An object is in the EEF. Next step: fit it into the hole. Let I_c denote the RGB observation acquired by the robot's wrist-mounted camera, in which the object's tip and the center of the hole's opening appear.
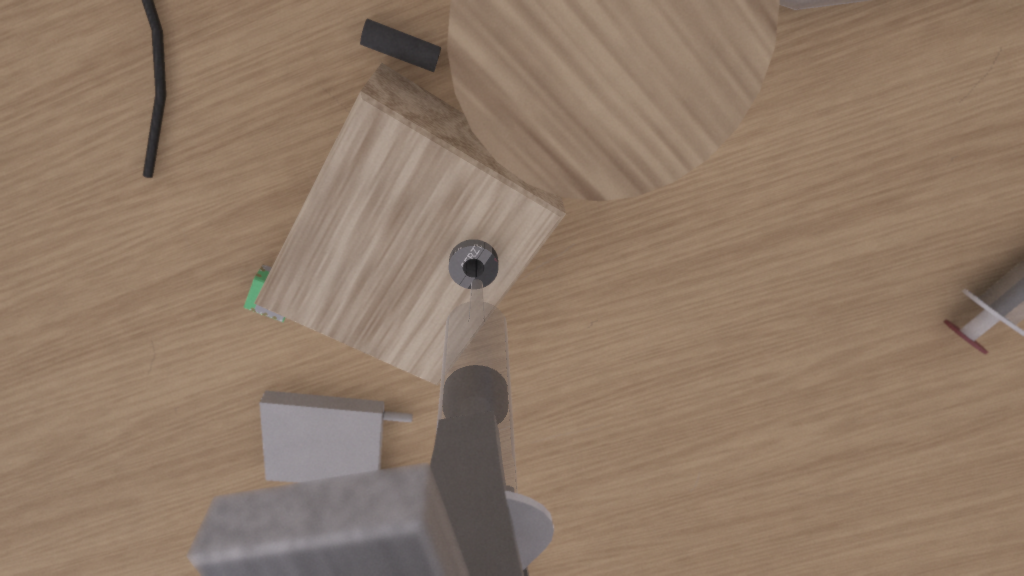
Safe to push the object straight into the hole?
Not yet. Shift the object 1 mm to the left. Then push it straight in.
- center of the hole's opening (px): [473, 268]
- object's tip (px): [476, 284]
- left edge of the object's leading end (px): [471, 284]
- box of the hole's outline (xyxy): [462, 258, 484, 277]
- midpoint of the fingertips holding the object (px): [480, 461]
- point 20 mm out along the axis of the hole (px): [472, 301]
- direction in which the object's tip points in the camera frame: [-0.04, -0.53, 0.85]
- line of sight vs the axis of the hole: 29.6°
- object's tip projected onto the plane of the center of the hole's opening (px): [477, 268]
